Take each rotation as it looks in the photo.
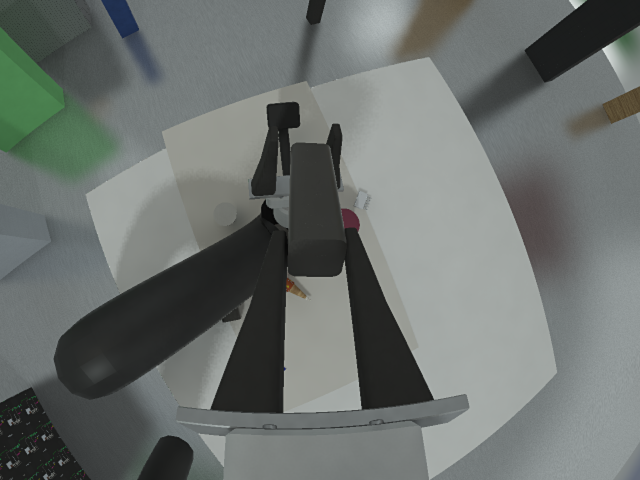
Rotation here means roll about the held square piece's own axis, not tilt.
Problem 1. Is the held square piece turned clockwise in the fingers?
Yes
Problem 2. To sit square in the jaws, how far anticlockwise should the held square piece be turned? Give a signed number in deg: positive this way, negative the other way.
6
